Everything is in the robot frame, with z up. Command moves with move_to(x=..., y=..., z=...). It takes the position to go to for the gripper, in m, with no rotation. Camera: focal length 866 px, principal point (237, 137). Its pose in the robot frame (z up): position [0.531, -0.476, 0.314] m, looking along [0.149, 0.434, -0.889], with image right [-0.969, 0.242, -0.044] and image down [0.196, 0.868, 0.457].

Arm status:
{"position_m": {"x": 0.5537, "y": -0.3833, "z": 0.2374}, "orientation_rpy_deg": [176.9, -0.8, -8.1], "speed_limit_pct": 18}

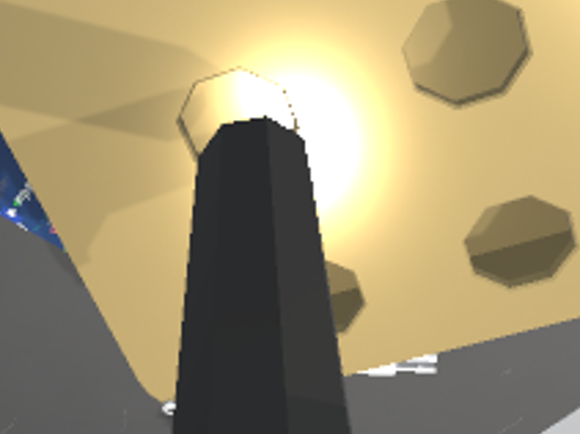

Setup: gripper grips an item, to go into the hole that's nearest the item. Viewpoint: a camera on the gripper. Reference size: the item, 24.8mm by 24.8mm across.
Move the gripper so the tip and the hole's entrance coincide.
move_to(x=0.5598, y=-0.3809, z=0.2078)
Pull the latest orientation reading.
[176.9, -0.8, -8.1]
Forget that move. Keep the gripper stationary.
move_to(x=0.5537, y=-0.3833, z=0.2374)
